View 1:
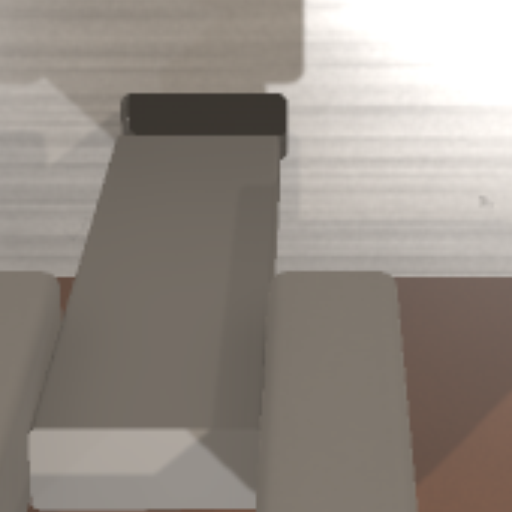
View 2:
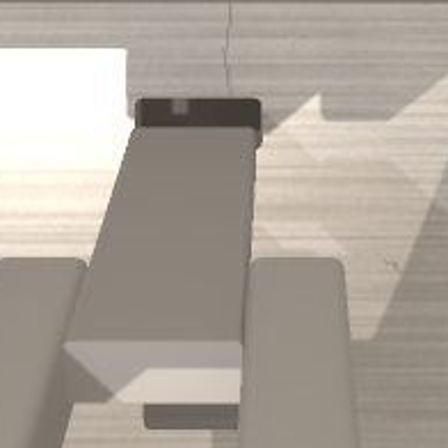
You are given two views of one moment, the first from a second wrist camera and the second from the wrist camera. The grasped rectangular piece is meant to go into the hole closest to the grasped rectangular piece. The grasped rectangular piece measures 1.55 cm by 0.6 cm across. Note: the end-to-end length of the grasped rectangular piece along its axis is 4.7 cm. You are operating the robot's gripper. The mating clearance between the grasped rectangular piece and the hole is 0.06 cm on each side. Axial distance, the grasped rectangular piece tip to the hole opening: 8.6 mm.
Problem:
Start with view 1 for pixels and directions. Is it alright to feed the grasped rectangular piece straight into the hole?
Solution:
Yes. It's lined up and straight, so guide it straight in.

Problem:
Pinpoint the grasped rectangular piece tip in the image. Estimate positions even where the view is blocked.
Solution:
(198, 164)

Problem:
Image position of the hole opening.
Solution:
(204, 127)

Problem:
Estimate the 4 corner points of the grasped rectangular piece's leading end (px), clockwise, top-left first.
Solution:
(115, 135), (279, 135), (280, 194), (117, 194)

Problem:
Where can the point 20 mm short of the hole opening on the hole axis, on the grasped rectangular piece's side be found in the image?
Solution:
(188, 220)

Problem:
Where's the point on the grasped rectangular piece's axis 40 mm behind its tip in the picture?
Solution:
(156, 410)

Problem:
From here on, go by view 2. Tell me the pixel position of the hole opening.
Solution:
(198, 124)

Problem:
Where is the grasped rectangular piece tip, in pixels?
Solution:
(193, 150)

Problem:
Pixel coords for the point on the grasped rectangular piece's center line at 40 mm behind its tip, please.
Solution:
(161, 329)

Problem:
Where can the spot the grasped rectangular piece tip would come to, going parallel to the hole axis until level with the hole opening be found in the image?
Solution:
(198, 123)

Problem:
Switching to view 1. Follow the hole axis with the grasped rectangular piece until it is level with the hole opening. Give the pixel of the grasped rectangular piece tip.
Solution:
(204, 127)
